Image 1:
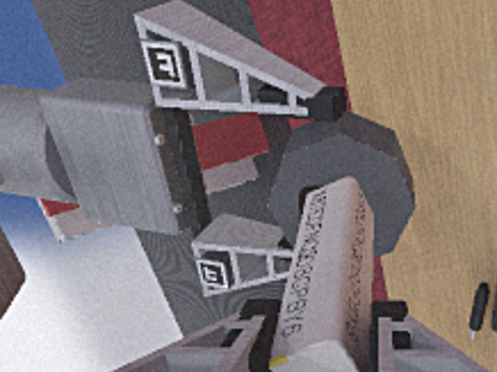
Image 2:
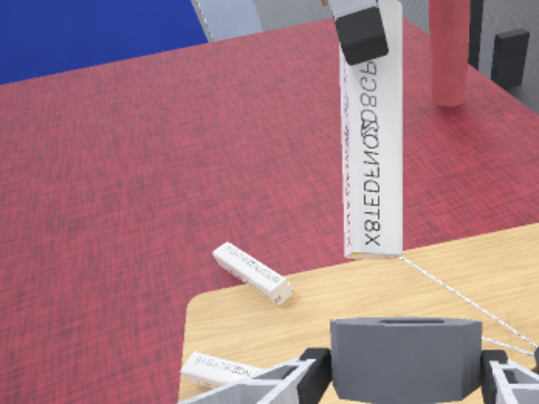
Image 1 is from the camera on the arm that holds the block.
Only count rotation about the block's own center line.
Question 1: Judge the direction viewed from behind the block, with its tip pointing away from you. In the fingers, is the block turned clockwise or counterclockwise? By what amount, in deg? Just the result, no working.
counterclockwise, 25°

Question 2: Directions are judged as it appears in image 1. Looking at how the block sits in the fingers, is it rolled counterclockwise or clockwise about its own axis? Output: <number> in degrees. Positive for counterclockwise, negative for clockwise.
25
